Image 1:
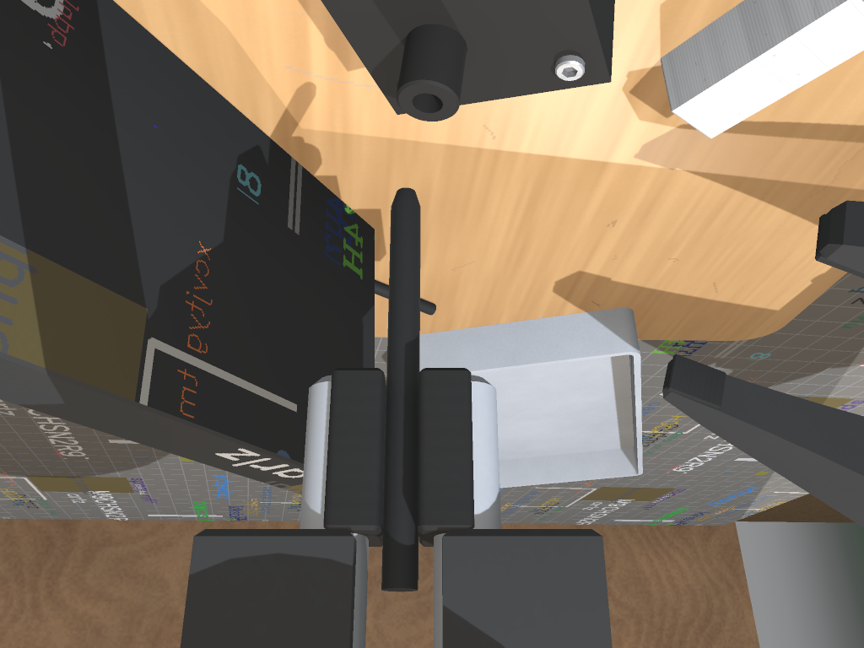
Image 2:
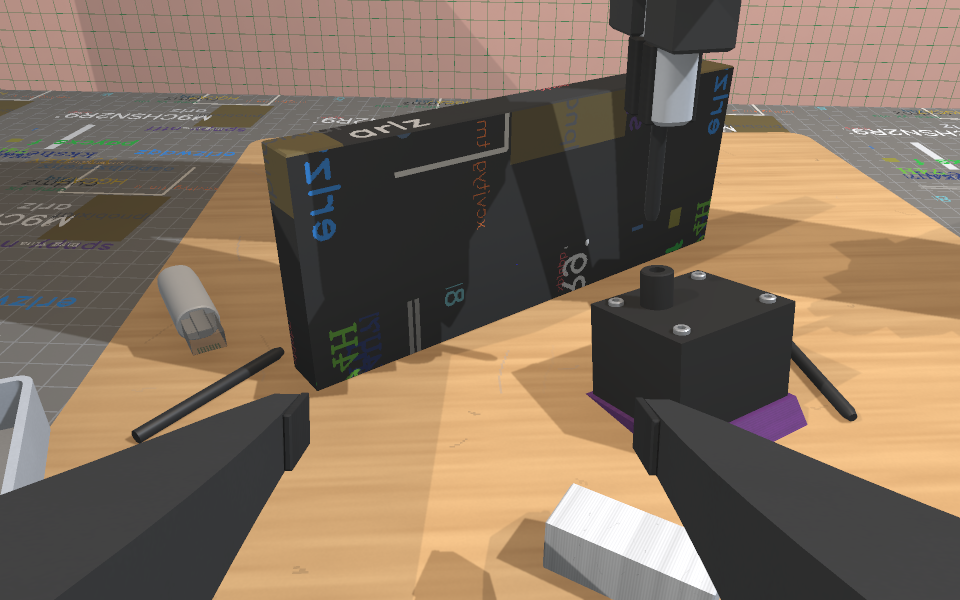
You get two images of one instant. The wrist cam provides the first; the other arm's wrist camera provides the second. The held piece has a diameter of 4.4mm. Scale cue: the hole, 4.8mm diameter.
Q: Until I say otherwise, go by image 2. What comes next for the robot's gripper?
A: Swing the held piece's tail end 4° left and 6° away from the camera, pivoting on its tip. Shift the held piece 1.8 mm right and 0.7 mm toward the camera. Then guide it straight in.
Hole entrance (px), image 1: [427, 103]
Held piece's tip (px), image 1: [406, 193]
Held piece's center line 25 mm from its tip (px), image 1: [403, 348]
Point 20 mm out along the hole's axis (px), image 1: [410, 216]
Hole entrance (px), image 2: [657, 269]
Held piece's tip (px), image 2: [651, 219]
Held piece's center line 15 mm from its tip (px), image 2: [655, 169]
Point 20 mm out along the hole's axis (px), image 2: [657, 204]
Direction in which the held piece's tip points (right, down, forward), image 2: [0.02, 0.88, 0.48]
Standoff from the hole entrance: 15.4 mm
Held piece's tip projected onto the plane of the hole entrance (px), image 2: [650, 269]
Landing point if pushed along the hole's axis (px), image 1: [419, 108]

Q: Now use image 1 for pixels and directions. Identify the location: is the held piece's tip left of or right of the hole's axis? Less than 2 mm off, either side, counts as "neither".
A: neither

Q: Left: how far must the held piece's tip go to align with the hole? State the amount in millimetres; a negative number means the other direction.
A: -1.1
